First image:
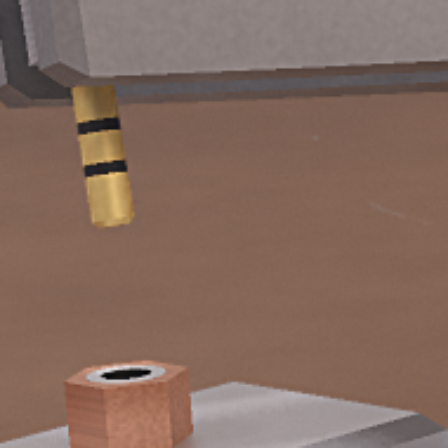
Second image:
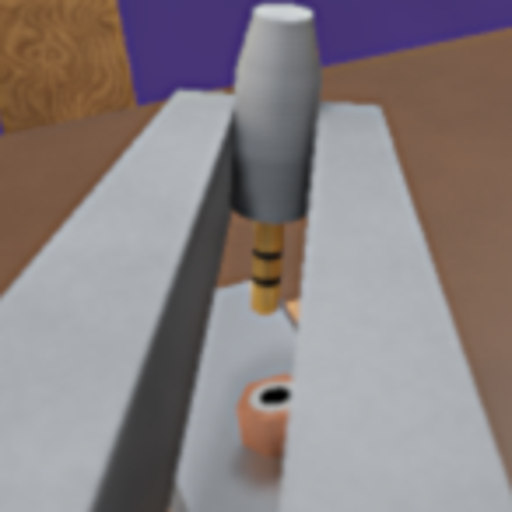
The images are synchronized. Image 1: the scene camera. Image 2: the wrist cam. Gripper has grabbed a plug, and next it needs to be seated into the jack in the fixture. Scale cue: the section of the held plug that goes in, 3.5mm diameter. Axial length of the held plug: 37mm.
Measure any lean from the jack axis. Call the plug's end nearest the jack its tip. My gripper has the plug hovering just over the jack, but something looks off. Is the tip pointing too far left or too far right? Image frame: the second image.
Too far left.
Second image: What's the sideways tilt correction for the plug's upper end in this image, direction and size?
Left, 11°
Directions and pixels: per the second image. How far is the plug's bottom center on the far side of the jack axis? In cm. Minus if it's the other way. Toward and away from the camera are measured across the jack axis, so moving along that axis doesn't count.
0.0
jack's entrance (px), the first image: (126, 374)
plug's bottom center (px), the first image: (114, 225)
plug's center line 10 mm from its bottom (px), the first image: (95, 104)
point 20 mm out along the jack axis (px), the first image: (105, 134)
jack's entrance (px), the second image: (275, 396)
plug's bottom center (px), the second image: (264, 310)
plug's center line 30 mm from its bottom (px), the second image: (279, 75)
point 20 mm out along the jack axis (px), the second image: (253, 254)
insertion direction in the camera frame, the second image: [0.11, 0.92, 0.38]
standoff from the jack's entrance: 1.2 cm
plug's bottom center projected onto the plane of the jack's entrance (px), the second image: (277, 397)
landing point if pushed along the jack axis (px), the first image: (127, 373)
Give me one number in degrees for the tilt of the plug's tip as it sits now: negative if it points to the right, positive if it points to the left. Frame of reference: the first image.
-4°
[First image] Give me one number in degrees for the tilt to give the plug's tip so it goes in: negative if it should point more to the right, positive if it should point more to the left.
+4°
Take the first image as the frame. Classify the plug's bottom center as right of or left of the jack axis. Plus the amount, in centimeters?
0.0 cm
